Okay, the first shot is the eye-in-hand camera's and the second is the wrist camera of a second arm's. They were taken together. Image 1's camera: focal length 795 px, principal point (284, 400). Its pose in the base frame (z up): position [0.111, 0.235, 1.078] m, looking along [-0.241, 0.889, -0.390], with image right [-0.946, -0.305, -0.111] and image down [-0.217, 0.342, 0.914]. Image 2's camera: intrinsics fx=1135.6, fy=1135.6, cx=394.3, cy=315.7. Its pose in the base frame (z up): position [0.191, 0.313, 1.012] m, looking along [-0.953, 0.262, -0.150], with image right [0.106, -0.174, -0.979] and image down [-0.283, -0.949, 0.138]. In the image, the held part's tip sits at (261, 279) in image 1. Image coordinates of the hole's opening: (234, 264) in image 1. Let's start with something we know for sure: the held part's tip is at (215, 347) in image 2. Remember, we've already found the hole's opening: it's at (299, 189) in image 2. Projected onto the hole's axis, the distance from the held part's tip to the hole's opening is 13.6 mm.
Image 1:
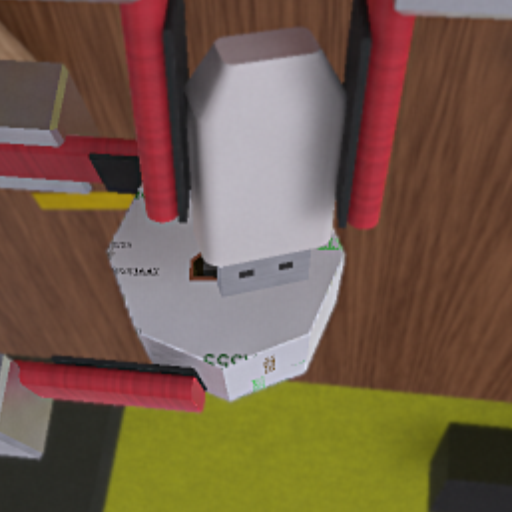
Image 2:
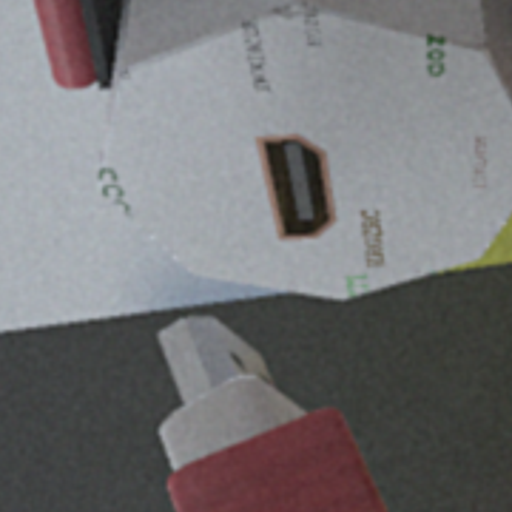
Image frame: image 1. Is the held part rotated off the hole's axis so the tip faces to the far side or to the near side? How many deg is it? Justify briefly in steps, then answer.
Tip at (261, 279)
30 mm back along its center line: (265, 111)
If it were straight, that would be at (256, 182)
The difference has a component of 79.3 px to the far side
At about 7.3 px/mm, that's 79.3 / 7.3 = 10.9 mm
Its back end leans asin(10.9 / 30) = 21° that way, so its tip points to the near side
=> Near side, 21°
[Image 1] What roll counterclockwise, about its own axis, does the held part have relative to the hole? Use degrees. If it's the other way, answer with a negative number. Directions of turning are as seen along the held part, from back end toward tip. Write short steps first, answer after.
Across its tip, its midline runs from (218, 288) to (303, 270)
Matched to the hole, that would run from (216, 277) to (305, 280)
So it's rolled about 18° counterclockwise
=> 18
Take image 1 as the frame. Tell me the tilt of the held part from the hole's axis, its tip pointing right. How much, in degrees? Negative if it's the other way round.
-4
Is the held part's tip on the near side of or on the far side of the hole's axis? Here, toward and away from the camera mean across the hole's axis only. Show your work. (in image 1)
Image 1: tip at (261, 279), hole at (234, 264)
Image 2: tip at (215, 347), hole at (299, 189)
Let g be the gap along the axis, d the offset away from image 1's camera, and s the offset to the right in image 1
s ≈ 4.3 mm
In image 1 it looks -2.7 mm out along the axis: 0.4 g + 0.92 d - 0.03 s = -2.7
In image 2 it looks 14.5 mm out along the axis: 0.78 g - 0.14 d + 0.61 s = 14.5
Solving: g = 13.7 mm, d = -8.7 mm
=> Near side
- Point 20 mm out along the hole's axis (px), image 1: (227, 211)
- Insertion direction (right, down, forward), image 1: [-0.01, 0.24, 0.97]
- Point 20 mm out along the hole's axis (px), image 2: (298, 374)
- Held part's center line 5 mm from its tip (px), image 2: (234, 391)
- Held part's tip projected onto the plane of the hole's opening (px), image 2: (222, 227)
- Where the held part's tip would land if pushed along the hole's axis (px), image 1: (262, 309)
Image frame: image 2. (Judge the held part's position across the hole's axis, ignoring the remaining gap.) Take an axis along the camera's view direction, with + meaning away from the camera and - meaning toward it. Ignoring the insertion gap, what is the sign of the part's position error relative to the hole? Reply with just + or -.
+
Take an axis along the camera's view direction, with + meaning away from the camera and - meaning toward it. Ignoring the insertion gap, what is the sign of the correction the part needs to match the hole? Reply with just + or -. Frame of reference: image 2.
-
